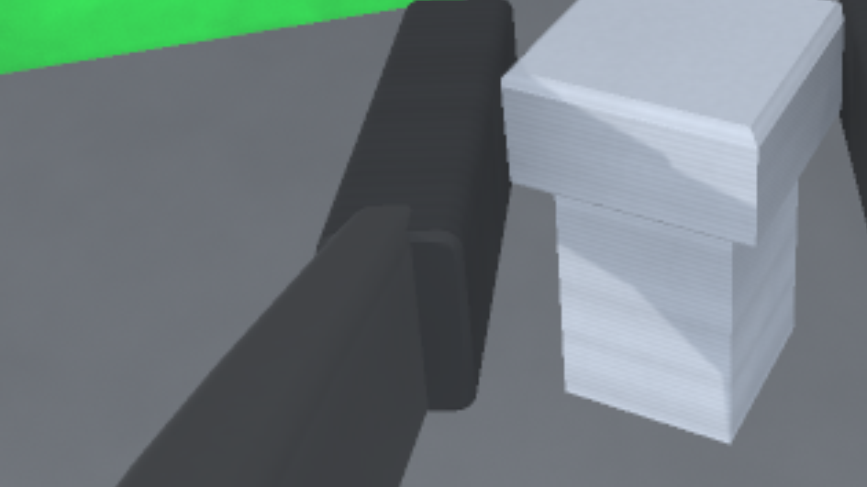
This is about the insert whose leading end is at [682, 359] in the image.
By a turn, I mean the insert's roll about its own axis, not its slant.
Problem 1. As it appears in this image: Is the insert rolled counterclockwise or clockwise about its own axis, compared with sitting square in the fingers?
Clockwise
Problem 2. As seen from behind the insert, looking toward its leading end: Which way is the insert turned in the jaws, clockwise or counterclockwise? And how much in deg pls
Clockwise, 25°
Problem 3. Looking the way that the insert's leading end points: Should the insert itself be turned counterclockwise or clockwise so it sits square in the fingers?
Counterclockwise
